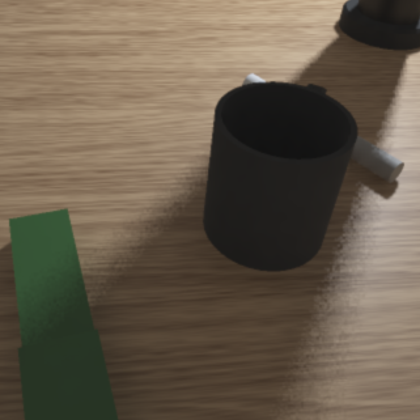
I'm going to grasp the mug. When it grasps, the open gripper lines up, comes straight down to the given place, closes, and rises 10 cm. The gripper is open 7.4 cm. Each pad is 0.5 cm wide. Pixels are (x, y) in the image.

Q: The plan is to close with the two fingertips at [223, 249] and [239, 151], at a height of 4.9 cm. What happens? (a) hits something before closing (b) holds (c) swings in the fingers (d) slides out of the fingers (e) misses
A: b
